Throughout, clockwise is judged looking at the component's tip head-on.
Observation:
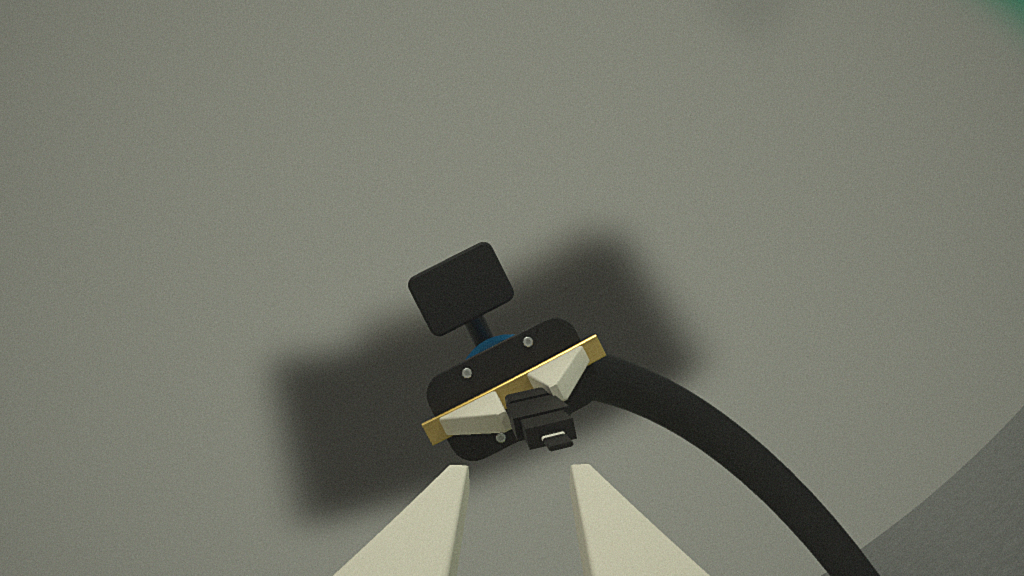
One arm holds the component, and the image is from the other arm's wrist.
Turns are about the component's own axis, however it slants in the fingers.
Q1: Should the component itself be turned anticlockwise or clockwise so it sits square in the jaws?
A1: Anticlockwise
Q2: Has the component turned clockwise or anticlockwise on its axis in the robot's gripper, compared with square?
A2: Clockwise
